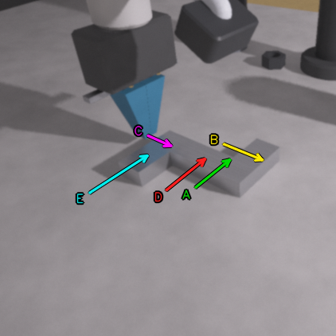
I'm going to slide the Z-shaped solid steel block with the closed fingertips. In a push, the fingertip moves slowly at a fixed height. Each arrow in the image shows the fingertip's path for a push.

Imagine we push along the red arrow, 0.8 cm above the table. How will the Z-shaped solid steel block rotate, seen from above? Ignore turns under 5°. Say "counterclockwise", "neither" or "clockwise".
neither
